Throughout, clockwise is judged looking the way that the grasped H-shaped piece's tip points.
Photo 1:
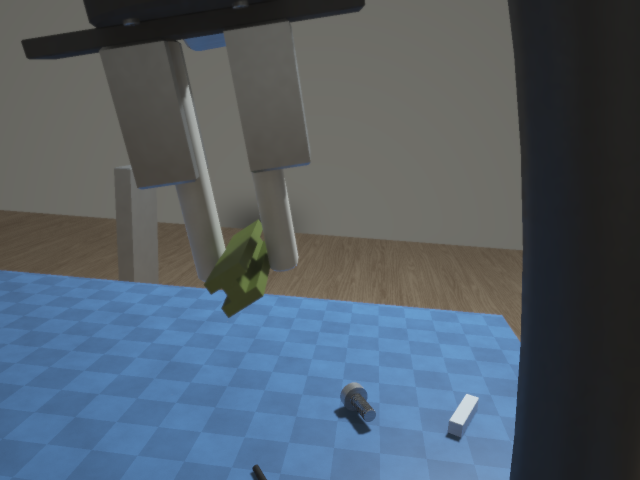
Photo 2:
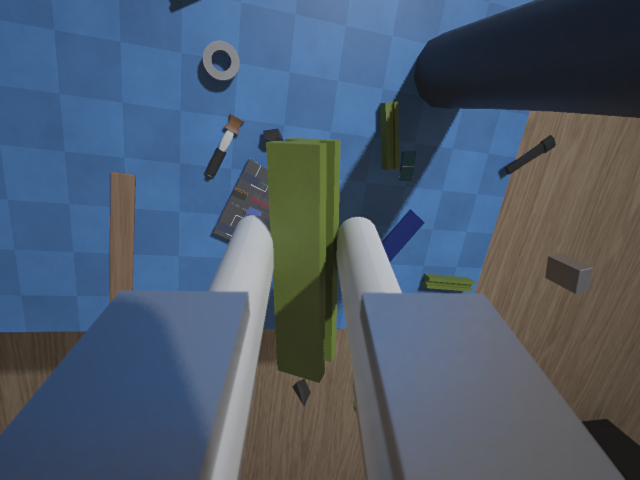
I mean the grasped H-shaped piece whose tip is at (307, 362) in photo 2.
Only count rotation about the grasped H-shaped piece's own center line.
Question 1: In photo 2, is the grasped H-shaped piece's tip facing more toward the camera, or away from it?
Away

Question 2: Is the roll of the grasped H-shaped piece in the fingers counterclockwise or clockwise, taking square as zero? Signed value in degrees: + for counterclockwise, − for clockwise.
-24

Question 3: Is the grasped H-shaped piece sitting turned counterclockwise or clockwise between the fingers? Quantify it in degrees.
Clockwise, 24°
